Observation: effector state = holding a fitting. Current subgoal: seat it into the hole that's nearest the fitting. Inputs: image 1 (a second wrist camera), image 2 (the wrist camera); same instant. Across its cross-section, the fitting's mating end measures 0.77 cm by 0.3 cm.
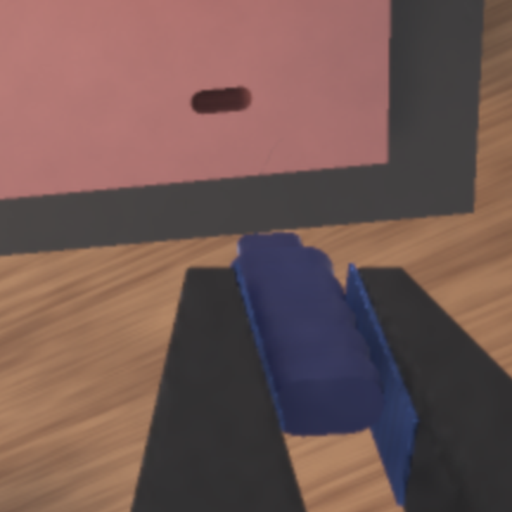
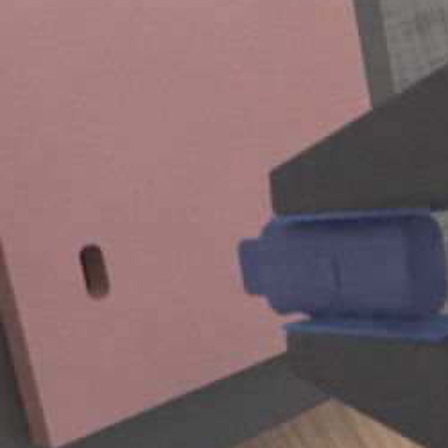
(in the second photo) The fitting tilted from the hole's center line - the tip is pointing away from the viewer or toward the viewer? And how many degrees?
3° toward

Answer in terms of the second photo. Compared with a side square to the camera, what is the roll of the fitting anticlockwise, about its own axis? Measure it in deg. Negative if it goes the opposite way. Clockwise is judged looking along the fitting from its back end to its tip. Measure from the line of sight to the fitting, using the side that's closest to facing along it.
+12

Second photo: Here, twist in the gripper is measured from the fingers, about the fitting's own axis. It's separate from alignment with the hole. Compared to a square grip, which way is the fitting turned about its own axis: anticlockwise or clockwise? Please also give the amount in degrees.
4° anticlockwise

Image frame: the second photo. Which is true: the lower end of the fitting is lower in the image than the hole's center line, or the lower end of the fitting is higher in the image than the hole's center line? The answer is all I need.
Higher

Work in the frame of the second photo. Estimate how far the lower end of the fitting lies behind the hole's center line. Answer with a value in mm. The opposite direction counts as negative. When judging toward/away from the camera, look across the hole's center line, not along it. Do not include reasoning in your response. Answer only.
+1.6

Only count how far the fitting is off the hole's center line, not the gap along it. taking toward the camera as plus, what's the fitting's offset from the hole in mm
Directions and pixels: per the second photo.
-1.6 mm

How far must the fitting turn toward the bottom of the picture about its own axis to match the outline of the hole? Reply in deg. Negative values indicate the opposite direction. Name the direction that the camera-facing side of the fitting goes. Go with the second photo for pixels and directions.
+2
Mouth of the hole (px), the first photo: (221, 100)
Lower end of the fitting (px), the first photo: (268, 243)
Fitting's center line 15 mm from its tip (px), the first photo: (296, 321)
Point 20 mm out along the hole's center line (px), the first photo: (247, 179)
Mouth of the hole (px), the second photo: (94, 272)
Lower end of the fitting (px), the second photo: (248, 267)
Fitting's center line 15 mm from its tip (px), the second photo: (333, 266)
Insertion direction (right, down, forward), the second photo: [-0.71, 0.00, 0.70]
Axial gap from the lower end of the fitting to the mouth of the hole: 35.8 mm
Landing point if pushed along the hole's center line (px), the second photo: (103, 267)
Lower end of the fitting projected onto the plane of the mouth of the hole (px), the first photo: (218, 90)
